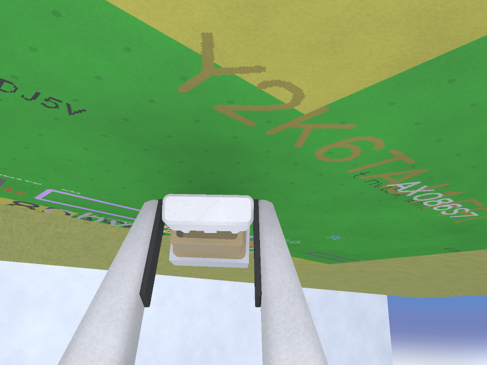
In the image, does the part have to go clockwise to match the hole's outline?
Yes.
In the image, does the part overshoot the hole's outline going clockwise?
No.
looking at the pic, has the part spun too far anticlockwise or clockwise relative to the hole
anticlockwise
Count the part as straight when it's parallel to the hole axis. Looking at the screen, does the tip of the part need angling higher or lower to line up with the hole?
Lower
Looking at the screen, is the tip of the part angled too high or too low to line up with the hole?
Too high
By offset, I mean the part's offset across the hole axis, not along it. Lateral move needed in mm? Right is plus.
-2.0 mm
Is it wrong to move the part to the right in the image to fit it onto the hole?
Yes
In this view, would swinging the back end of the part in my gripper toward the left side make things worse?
No
